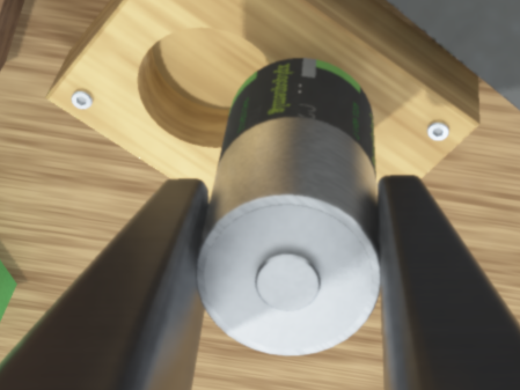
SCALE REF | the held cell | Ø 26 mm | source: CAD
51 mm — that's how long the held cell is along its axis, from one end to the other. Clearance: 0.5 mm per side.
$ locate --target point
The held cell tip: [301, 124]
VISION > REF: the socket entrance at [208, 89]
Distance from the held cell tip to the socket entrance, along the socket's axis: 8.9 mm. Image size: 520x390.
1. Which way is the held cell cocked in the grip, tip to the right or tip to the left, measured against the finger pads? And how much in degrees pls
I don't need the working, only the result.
0°
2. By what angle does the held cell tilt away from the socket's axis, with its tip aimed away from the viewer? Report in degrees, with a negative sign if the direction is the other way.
11
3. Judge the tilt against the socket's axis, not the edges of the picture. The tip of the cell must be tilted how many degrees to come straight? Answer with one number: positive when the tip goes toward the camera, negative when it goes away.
+11°
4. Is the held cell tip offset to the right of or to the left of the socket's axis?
right
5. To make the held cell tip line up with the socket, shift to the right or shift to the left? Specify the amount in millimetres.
17.9 mm left
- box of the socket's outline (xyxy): [137, 27, 280, 147]
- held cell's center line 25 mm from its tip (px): [295, 191]
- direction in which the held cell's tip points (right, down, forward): [0.02, -0.33, 0.94]
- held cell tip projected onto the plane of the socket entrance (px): [306, 95]
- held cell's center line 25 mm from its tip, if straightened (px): [284, 215]
